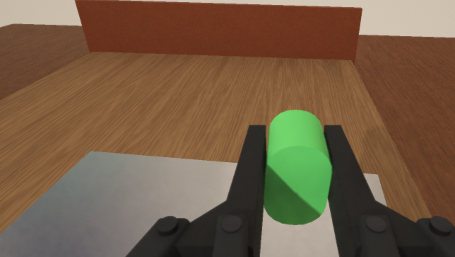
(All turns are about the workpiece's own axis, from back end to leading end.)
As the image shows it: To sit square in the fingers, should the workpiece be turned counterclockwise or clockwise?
counterclockwise
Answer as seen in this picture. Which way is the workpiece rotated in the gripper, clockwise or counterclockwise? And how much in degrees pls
clockwise, 4 degrees
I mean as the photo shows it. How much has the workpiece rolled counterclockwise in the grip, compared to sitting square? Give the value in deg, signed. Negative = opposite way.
-4
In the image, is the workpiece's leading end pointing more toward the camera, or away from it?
away
